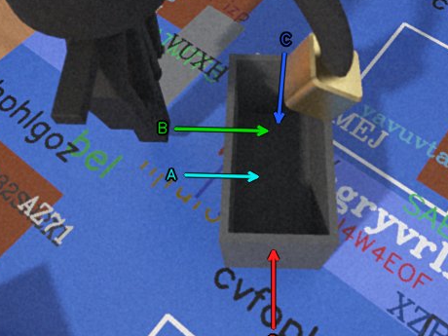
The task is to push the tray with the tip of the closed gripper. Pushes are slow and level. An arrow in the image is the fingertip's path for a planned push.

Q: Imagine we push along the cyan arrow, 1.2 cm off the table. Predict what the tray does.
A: It slides along with almost no turn.
